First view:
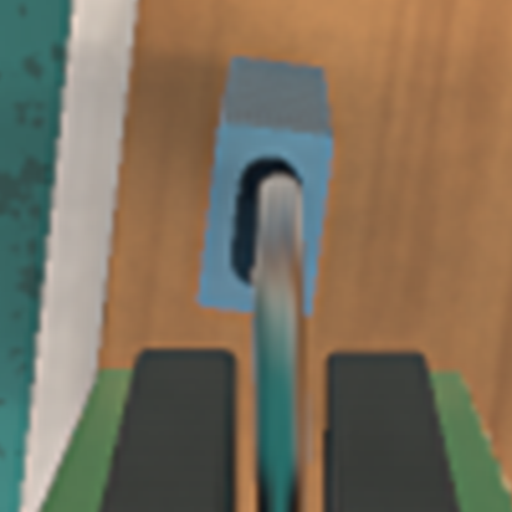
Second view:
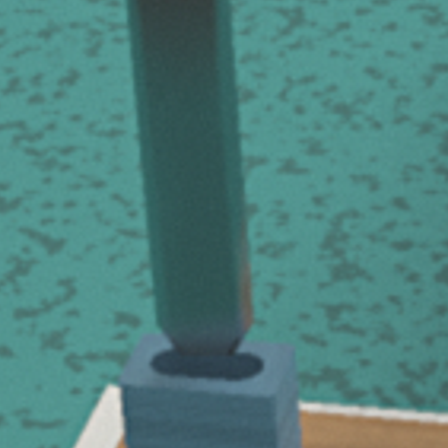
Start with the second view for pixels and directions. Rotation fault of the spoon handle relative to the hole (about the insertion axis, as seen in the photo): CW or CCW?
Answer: CCW

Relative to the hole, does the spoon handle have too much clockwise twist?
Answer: No.

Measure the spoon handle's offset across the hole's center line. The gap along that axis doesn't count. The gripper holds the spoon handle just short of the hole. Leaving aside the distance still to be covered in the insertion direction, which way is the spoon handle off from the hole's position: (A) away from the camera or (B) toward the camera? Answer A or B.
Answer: A

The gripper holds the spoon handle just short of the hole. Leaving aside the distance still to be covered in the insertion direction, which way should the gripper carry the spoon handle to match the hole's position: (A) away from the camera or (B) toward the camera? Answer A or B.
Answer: B

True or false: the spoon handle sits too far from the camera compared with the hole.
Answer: True
